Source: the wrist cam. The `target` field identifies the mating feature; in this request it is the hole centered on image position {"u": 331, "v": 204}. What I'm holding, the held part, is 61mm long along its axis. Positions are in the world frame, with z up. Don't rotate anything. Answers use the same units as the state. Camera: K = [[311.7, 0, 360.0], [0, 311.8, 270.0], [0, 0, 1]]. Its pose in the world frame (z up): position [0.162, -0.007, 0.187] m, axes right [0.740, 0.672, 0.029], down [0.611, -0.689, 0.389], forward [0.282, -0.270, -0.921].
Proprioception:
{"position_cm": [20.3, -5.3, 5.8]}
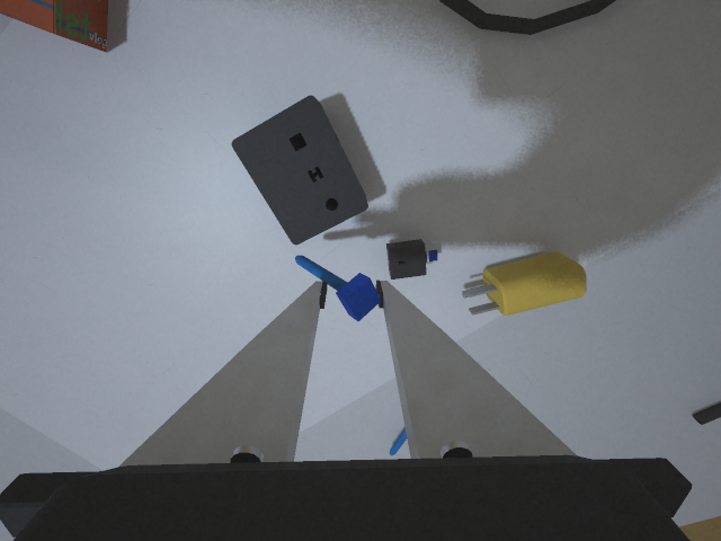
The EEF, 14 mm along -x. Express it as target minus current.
[-1.4, 0.0, 0.0]
